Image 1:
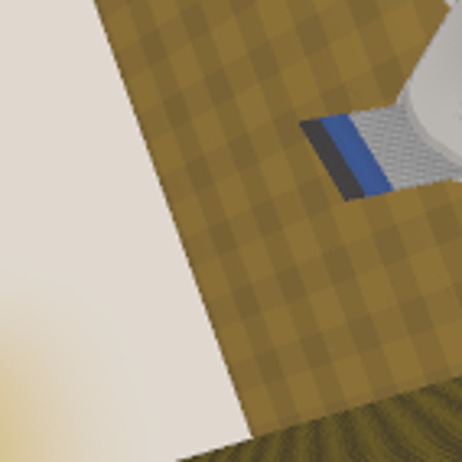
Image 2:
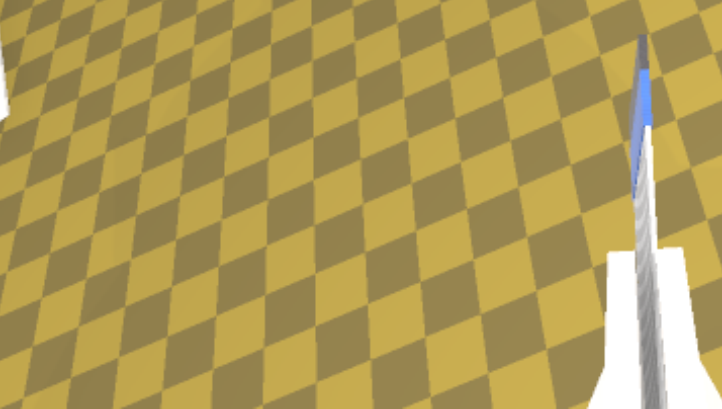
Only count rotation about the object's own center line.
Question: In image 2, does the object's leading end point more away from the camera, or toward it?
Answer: away

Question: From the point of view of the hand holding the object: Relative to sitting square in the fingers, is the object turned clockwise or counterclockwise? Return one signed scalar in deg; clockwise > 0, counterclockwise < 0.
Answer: 5.1

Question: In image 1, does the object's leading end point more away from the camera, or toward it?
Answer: toward
